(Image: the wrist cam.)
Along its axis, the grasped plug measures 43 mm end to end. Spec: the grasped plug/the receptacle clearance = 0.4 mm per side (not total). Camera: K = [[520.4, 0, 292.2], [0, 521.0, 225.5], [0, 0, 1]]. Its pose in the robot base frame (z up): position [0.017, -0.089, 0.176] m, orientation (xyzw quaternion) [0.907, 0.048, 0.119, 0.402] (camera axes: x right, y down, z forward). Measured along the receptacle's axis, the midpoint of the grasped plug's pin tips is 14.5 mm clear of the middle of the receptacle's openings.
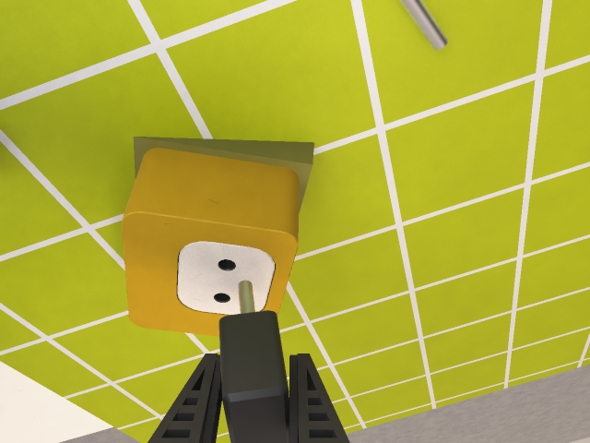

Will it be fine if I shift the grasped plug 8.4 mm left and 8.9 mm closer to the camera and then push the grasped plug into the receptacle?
Not yet. That move goes the wrong way. Swing the grasped plug's rear end 8° left and 8° farther from the camera, pivoting on its tip. Twist it 12° clockwise, as seen from its rear end. Shift the grasped plug 8.4 mm left and 8.9 mm farther from the camera. Then guide it straight in.

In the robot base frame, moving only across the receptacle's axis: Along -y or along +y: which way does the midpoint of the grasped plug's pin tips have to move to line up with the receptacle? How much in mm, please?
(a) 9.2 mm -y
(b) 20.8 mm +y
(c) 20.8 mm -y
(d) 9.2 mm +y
a

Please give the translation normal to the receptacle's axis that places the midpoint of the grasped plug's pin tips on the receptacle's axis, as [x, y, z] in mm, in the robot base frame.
[-7.9, -9.2, -1.6]

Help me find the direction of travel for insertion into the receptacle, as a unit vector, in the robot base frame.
[0.20, 0.00, -0.98]

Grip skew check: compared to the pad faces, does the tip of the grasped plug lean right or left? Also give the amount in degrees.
8° left
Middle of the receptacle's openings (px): (224, 282)
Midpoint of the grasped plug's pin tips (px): (247, 305)
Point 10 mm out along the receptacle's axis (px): (221, 306)
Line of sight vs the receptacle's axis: 53°
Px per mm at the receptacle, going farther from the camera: 1.7
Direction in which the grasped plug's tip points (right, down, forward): [-0.14, -0.63, 0.76]
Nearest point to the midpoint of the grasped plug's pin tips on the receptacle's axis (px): (219, 317)
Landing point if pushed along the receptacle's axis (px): (250, 269)
